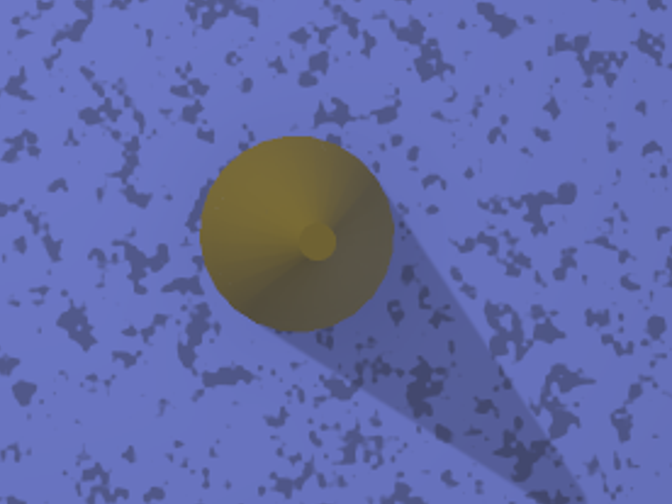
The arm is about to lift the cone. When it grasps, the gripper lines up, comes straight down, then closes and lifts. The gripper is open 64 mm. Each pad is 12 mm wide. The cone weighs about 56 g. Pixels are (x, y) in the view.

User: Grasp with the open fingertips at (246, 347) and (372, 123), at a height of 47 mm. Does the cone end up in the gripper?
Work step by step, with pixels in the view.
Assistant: Way in: clear.
The fingers overlap it by 13 mm from their tips.
Width at the pads: 18 mm
Once gripped, the pads press on it about 25° from head-on.
Weight: about 56 g
Center of mass: (301, 235), 1 mm horizontally from the middle of where it's gripped
The pads can hold that.
Answer: Yes
